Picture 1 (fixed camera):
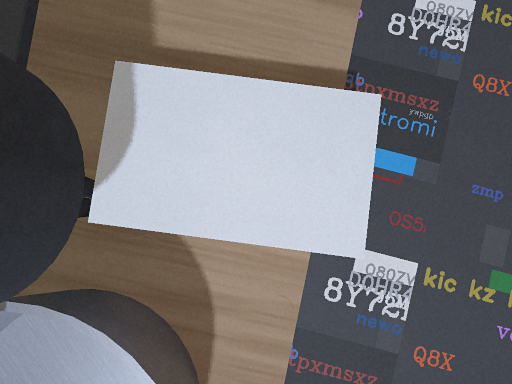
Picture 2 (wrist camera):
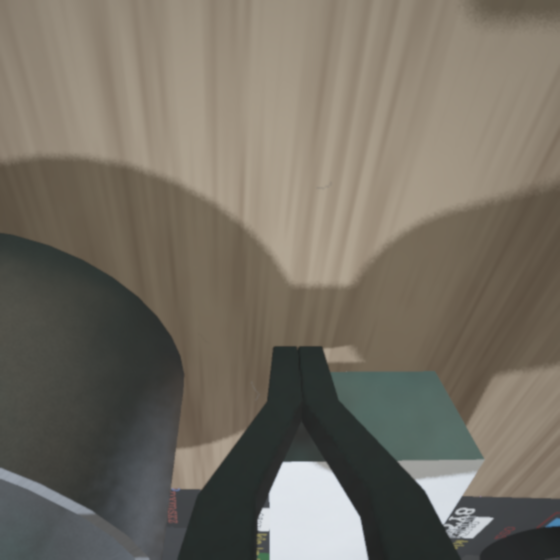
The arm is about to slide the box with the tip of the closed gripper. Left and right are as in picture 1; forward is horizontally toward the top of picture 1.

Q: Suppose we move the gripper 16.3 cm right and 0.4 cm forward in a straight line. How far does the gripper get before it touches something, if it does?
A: About 1.3 cm
